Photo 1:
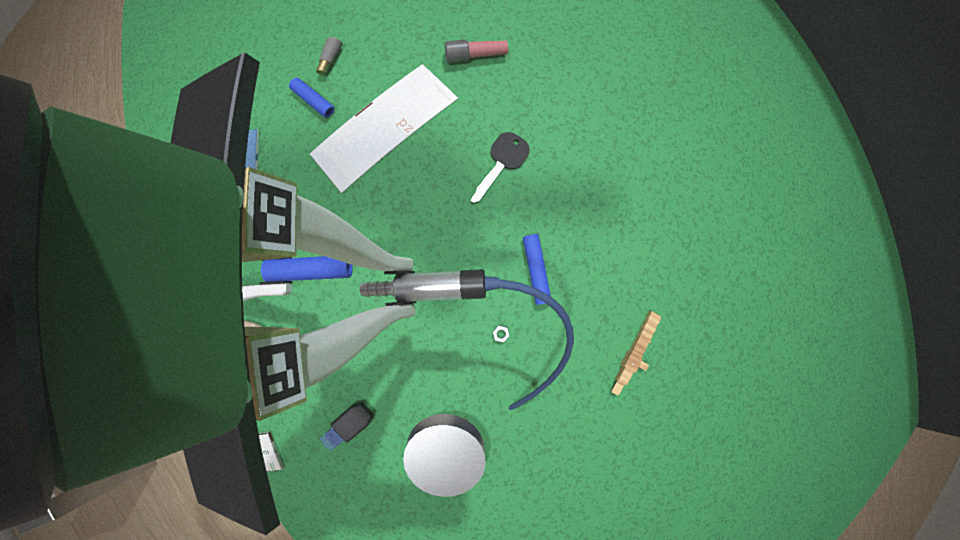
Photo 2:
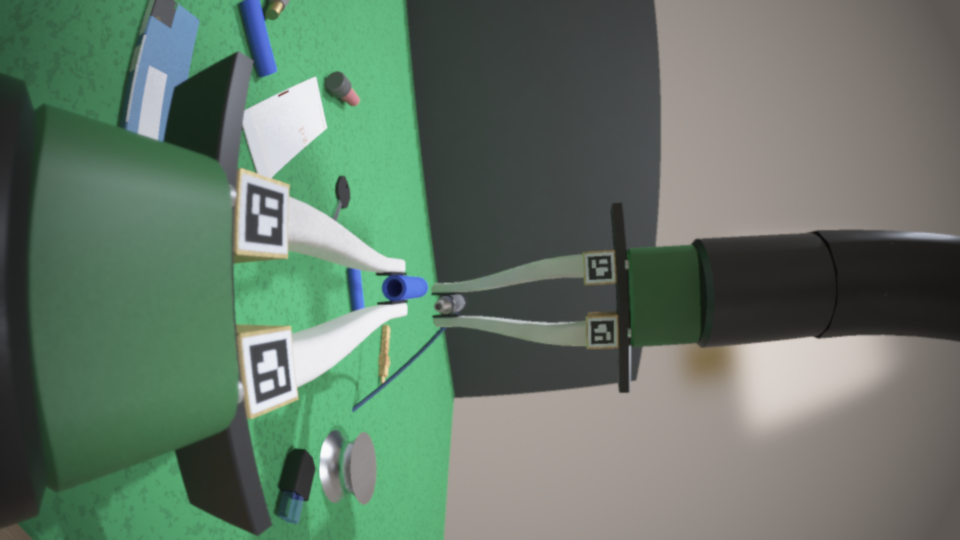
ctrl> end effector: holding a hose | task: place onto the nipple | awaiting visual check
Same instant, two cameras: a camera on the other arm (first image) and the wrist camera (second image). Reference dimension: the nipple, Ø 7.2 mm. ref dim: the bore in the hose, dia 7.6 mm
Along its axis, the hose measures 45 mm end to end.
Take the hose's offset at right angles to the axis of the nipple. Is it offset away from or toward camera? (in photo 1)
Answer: Away

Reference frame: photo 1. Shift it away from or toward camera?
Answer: Toward

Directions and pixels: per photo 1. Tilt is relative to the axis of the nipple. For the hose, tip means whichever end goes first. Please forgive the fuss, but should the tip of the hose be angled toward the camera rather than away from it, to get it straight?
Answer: Yes

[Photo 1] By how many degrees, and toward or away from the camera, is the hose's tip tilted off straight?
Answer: 5.0 degrees, away from the camera.

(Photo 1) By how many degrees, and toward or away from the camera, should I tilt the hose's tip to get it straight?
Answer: 5.0 degrees, toward the camera.

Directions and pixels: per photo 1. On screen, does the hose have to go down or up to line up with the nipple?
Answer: Down
